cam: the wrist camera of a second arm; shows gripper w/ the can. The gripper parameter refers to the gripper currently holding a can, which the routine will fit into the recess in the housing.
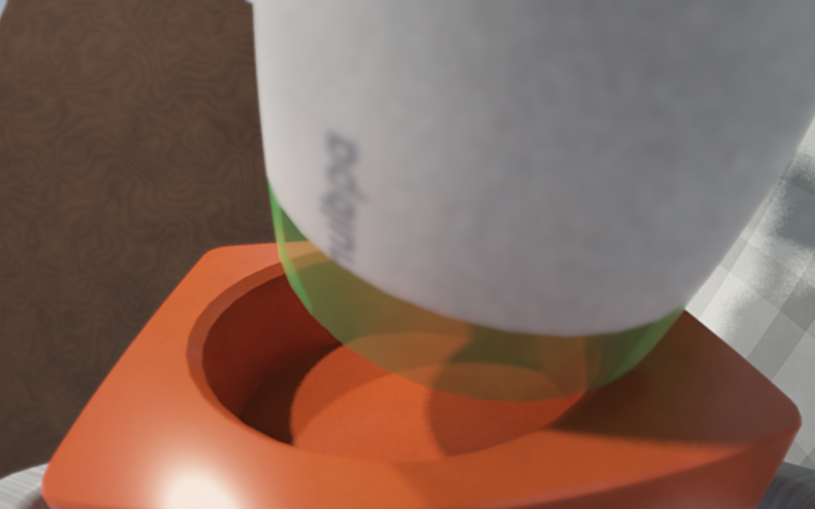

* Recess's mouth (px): (400, 308)
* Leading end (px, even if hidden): (484, 224)
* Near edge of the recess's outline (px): (375, 448)
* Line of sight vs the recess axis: 64 degrees
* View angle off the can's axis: 50 degrees
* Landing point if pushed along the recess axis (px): (480, 310)
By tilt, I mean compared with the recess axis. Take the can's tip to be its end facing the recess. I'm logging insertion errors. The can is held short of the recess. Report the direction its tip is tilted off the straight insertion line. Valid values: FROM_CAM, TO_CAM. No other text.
FROM_CAM
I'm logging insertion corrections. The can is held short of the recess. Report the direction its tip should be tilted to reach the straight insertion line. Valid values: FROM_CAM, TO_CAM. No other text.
TO_CAM
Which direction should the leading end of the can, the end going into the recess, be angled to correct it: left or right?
right
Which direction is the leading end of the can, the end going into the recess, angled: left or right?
left
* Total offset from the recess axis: 12.8 mm
